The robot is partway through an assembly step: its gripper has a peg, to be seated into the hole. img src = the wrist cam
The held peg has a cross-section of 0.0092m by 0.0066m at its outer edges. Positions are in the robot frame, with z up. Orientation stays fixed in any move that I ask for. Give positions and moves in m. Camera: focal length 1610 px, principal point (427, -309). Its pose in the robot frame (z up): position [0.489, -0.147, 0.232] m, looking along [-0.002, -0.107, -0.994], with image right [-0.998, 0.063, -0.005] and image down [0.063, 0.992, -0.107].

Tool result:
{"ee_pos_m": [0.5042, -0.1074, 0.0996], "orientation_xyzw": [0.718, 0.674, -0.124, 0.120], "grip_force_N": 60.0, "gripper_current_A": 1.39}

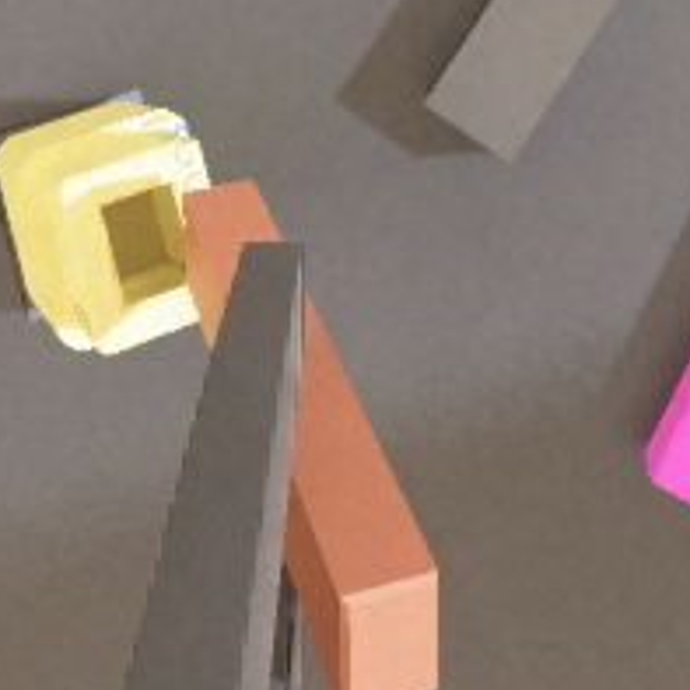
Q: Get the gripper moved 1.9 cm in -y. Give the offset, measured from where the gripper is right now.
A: [0.0000, -0.0190, 0.0000]
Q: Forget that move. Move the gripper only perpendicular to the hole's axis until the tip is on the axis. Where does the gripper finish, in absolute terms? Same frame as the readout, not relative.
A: [0.5088, -0.1057, 0.1015]
